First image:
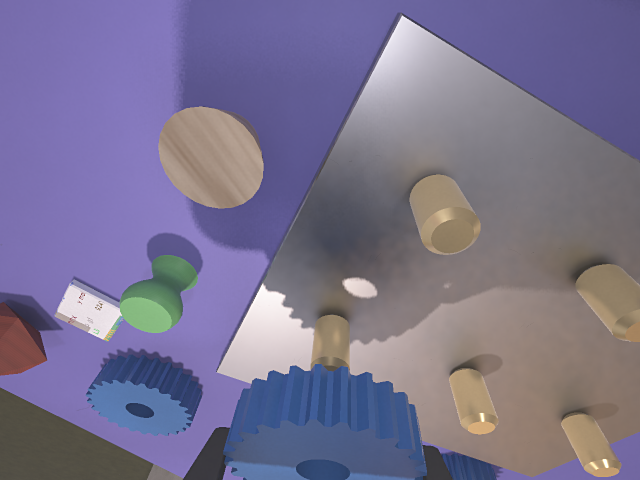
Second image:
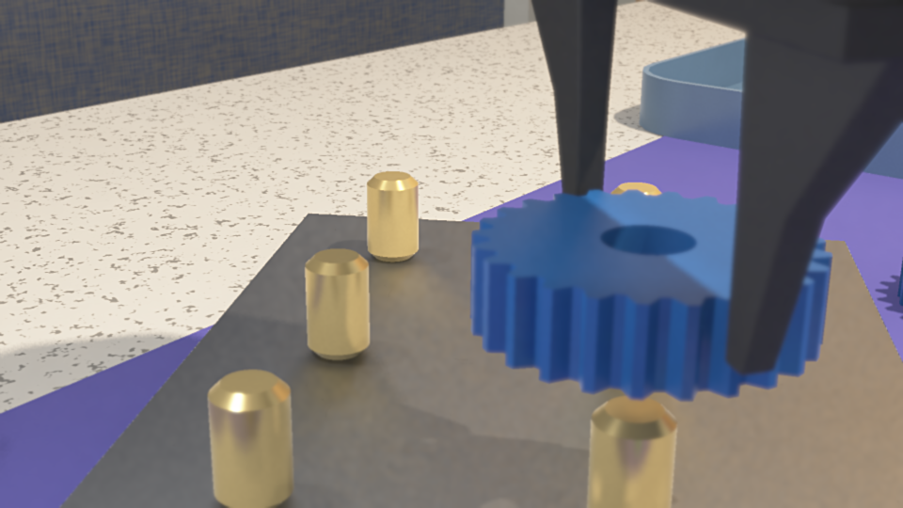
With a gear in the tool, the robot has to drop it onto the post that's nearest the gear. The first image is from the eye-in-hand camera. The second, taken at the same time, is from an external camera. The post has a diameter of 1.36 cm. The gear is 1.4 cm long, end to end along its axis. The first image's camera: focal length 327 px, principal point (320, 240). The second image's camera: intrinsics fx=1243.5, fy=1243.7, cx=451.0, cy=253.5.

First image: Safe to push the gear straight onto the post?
Yes. It's lined up and straight, so guide it straight on.
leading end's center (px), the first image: (326, 418)
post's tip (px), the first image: (329, 374)
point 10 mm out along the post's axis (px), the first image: (328, 402)
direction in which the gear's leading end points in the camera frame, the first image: [0.08, -0.57, 0.82]
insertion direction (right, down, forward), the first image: [0.08, -0.57, 0.82]
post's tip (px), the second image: (634, 409)
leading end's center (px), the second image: (642, 324)
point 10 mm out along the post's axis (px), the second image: (638, 351)
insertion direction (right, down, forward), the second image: [-0.01, 0.94, 0.33]
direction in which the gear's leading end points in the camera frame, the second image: [-0.01, 0.94, 0.33]
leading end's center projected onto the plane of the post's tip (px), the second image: (637, 409)
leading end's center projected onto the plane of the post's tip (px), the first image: (328, 374)
